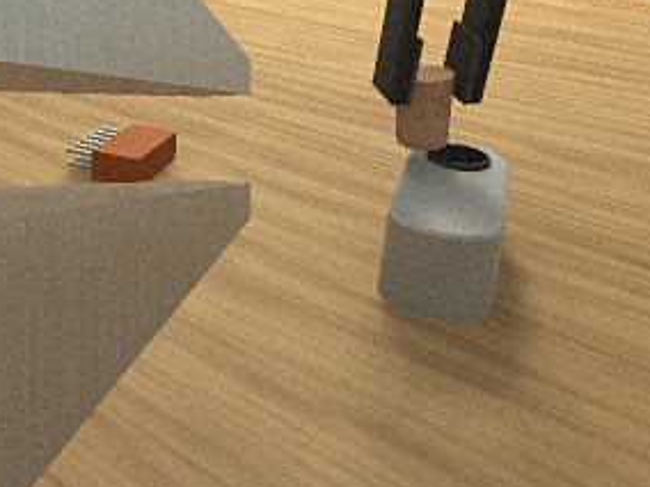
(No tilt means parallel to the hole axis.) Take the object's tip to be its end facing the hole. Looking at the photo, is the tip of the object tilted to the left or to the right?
To the right.

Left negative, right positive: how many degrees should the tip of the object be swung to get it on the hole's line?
-5°

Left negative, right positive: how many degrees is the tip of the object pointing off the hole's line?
5°

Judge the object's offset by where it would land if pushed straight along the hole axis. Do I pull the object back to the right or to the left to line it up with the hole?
right
